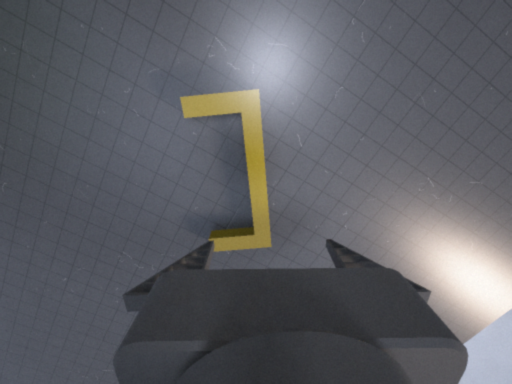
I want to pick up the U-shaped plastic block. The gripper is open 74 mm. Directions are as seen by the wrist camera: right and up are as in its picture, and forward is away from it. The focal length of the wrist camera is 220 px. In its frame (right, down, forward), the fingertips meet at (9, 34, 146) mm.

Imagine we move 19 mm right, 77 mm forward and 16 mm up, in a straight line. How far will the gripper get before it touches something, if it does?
All the way

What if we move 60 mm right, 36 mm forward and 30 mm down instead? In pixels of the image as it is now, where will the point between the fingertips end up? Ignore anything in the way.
(339, 269)

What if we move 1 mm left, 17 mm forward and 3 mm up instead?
(266, 233)

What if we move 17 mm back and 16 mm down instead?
(272, 277)

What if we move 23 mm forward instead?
(268, 236)
